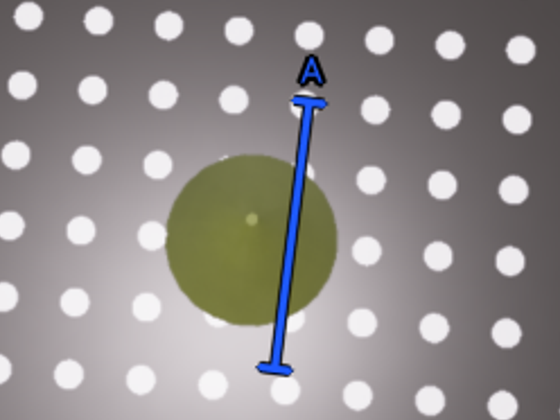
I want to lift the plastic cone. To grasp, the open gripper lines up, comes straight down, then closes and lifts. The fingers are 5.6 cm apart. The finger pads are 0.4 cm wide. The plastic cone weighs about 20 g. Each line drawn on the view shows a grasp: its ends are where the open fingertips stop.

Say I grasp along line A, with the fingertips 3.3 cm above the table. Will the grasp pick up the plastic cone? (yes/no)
no
